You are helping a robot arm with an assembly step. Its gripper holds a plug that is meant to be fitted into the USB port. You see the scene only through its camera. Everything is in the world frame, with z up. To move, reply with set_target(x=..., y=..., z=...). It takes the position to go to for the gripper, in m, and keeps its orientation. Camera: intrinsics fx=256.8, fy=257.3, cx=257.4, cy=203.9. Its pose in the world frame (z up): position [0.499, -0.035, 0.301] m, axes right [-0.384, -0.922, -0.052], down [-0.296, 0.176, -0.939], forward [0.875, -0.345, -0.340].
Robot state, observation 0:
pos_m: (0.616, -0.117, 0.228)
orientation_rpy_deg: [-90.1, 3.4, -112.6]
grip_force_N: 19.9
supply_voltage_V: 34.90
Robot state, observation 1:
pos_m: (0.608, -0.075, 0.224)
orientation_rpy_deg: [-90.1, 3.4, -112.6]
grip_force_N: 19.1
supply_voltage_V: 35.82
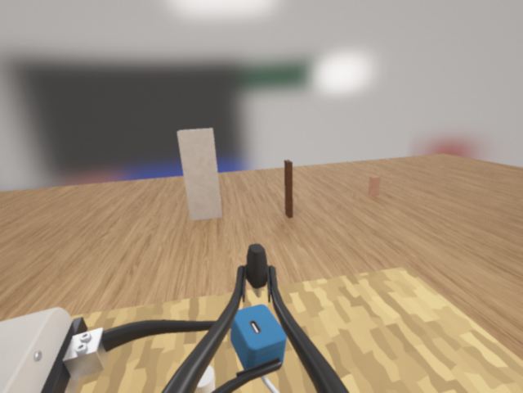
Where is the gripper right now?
(0.608, -0.075, 0.224)
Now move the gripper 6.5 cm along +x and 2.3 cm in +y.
set_target(x=0.673, y=-0.052, z=0.224)
